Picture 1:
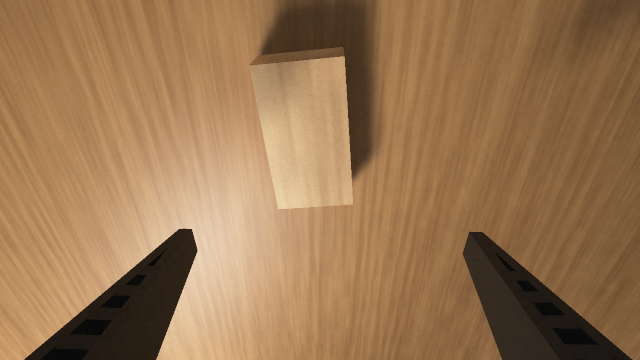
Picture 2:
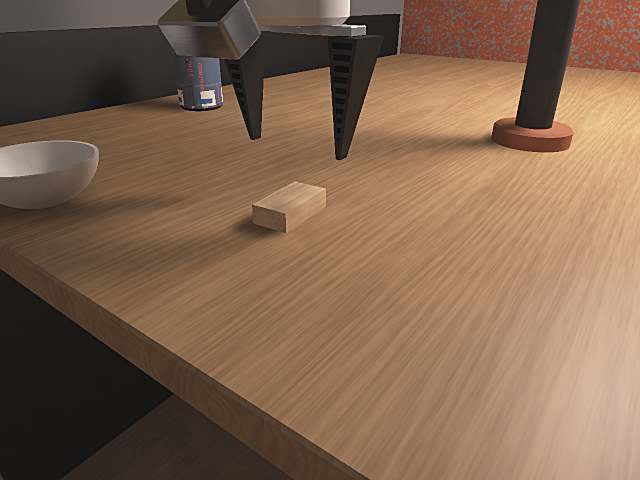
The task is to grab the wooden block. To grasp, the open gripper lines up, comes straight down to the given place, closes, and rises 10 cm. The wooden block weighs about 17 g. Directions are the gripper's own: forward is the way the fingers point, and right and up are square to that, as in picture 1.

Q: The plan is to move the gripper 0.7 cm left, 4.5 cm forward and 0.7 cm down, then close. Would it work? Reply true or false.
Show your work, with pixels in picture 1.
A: Open fingertips: (218, 181) and (409, 183)
Their height above the table: 0.4 cm
Way in: clear.
The fingers overlap it by 1.2 cm from their tips.
Width at the pads: 3.1 cm
Once gripped, the pads press on it head-on.
Weight: about 17 g
Center of mass: (308, 134), 2.6 cm horizontally from the middle of where it's gripped
The pads can hold that.
Answer: true
